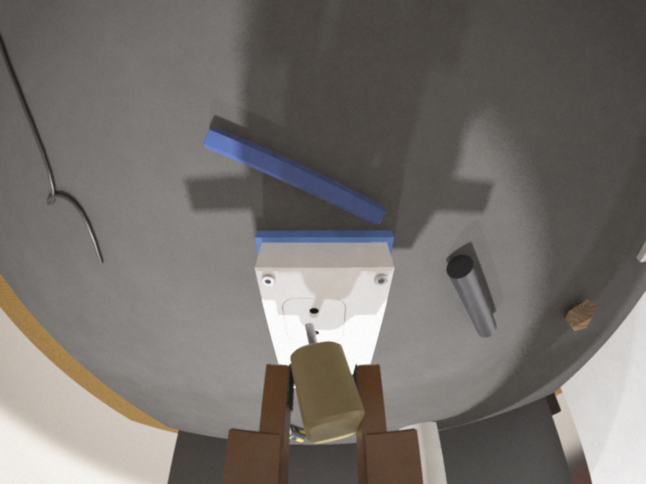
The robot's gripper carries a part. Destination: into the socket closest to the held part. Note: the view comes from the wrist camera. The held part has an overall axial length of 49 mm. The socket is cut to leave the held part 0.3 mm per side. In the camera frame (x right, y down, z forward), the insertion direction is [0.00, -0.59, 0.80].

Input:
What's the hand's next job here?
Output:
Swing the part's rear end 13.2° left, pivoting on its tip. Move the part 2 mm right and 1 mm to the far side. Then slide it straight in.
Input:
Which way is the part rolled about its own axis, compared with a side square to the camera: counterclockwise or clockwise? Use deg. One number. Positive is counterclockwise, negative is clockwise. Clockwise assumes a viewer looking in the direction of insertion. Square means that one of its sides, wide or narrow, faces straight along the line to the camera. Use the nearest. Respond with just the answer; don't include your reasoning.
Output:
-5.3
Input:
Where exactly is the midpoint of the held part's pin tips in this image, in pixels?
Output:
(309, 336)
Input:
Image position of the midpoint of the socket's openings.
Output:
(314, 322)
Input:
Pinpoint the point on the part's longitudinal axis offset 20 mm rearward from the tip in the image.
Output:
(318, 371)
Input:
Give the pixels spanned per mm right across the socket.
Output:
2.0
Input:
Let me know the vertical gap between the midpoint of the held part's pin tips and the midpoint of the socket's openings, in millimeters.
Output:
9
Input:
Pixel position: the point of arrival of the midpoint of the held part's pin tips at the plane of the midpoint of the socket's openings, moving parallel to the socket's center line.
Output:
(310, 320)
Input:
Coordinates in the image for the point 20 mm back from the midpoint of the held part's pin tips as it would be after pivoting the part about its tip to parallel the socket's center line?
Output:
(308, 372)
